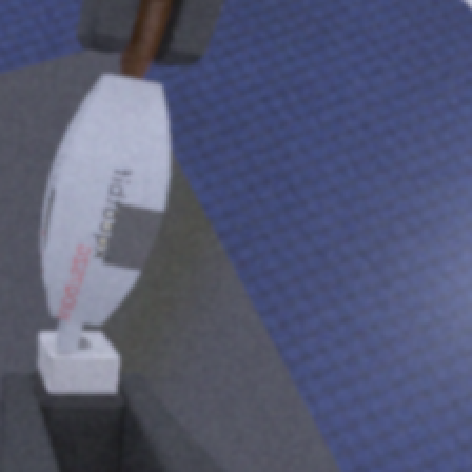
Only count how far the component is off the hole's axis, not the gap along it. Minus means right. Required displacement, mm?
-1.9 mm
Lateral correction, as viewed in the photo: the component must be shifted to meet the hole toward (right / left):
Right
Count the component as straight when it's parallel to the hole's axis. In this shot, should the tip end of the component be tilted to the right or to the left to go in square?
It should be tilted to the right.
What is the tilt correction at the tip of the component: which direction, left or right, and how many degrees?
Right, 10.5°
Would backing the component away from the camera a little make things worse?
No
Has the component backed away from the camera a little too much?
No
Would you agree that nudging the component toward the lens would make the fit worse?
Yes
